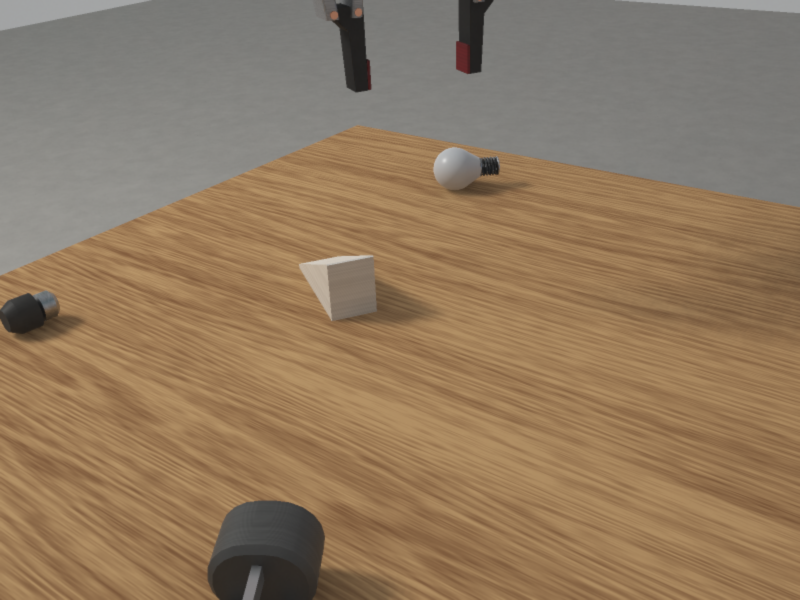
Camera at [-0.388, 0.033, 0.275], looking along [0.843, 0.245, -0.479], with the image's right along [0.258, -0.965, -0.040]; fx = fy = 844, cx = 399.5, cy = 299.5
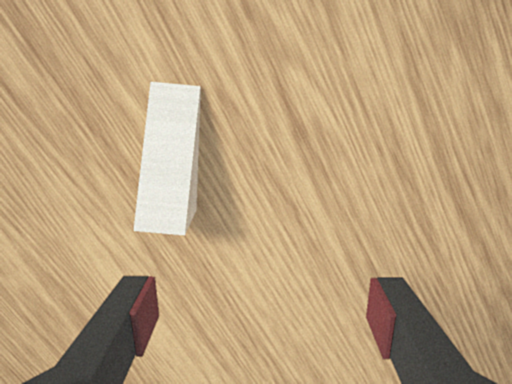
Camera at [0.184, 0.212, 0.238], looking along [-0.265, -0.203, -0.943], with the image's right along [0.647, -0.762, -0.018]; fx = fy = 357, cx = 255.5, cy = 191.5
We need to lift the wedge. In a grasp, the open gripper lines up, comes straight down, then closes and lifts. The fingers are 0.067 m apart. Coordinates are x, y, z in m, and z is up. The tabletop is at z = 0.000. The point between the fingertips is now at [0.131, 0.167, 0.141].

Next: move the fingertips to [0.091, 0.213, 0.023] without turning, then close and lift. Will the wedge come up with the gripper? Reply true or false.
true

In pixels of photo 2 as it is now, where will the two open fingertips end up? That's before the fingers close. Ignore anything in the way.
[113, 183] and [218, 183]

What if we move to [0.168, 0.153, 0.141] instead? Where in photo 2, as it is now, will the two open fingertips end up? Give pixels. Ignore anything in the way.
[264, 242] and [488, 243]

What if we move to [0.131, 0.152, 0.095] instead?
[212, 251] and [361, 252]

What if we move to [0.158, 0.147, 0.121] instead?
[261, 245] and [446, 246]

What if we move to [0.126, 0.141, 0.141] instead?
[211, 346] and [410, 348]

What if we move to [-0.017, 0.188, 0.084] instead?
[5, 379] and [122, 380]

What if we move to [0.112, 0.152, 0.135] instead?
[166, 341] and [352, 342]

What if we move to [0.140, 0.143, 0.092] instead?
[240, 246] and [387, 246]

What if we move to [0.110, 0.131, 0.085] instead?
[222, 293] and [356, 294]
